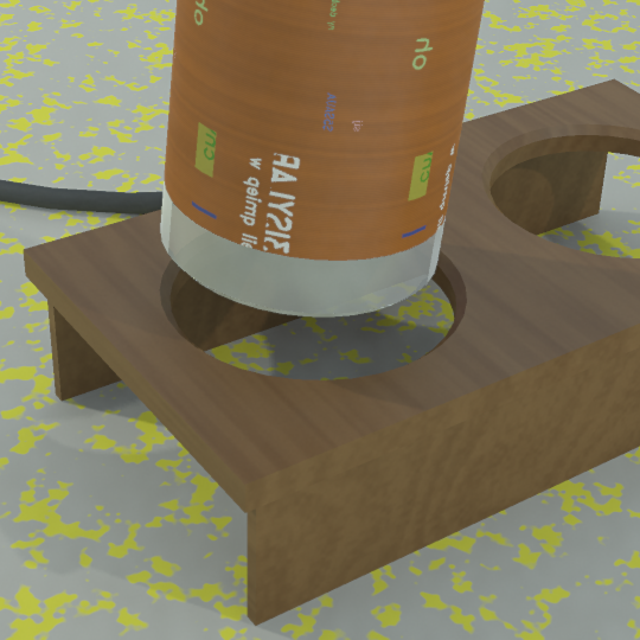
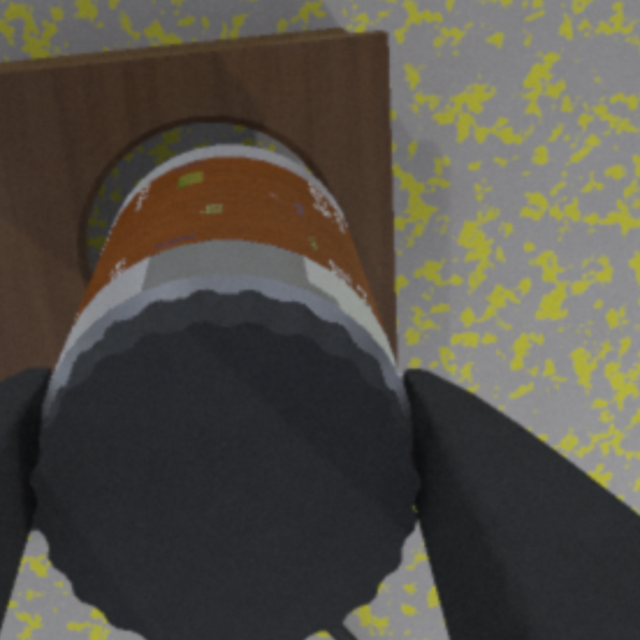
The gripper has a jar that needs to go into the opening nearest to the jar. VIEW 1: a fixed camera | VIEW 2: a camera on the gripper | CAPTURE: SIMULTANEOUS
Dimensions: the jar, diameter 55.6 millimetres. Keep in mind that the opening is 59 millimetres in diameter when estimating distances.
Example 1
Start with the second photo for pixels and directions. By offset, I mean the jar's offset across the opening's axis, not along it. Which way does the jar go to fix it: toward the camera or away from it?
Toward the camera, 1 mm.
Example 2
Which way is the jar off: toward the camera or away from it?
Away from the camera, 1 mm.
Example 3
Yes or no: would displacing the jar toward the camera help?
Yes
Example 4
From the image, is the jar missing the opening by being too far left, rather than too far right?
No
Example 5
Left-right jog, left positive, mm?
3 mm
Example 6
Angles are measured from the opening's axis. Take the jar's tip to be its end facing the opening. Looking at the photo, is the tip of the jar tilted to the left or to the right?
To the right.
